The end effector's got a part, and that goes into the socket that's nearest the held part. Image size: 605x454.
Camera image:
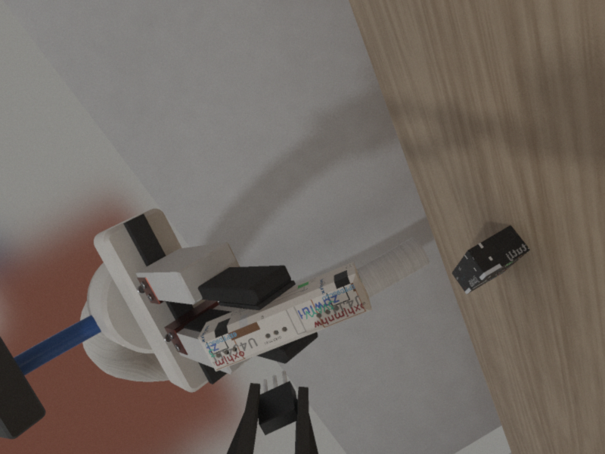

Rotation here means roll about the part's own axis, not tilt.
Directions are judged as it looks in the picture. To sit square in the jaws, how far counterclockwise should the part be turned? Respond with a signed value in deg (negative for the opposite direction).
-28

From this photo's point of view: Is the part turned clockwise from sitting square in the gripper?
No
